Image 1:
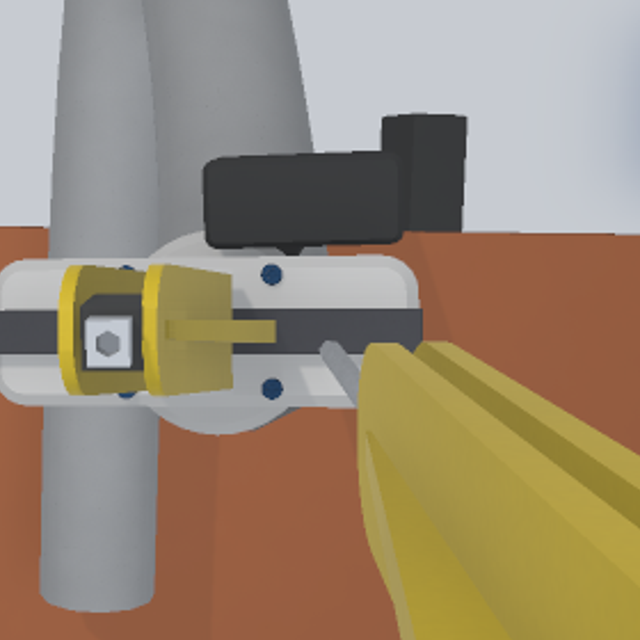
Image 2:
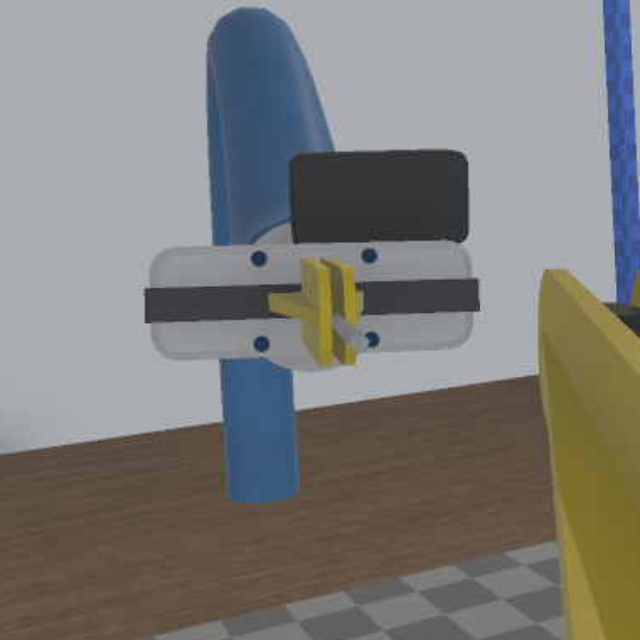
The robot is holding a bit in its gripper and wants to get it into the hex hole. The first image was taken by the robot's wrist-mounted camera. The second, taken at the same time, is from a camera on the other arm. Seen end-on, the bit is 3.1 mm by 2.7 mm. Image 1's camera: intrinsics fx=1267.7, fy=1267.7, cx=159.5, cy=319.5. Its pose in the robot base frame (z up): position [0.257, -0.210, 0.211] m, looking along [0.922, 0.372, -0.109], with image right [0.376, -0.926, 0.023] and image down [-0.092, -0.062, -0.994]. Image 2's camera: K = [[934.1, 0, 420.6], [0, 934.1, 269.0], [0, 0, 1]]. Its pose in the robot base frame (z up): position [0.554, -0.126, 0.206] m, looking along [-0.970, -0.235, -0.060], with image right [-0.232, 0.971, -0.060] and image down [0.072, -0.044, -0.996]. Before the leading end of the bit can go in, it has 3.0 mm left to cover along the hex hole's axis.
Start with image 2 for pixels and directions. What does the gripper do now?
Tilt the bit's back end 4 deg right and 2 deg toward the top of the picture, pivoting on its tip. Twist it 21 deg clockwise, as seen from its back end. Shift the bit 31 mm right and 1 mm toward the top of the picture. Then guide it straight in.
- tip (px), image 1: (329, 350)
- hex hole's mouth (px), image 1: (107, 344)
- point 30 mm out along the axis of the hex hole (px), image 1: (80, 379)
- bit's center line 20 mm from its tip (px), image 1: (351, 380)
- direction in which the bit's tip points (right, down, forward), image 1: [0.00, -0.16, 0.99]
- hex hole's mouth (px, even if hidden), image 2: (576, 333)
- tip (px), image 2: (359, 343)
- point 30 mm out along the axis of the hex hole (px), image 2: (534, 315)
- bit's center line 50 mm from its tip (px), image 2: (337, 322)
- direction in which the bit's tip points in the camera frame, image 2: [0.15, 0.00, -0.99]
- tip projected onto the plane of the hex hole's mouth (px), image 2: (359, 345)
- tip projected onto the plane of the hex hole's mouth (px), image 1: (328, 347)
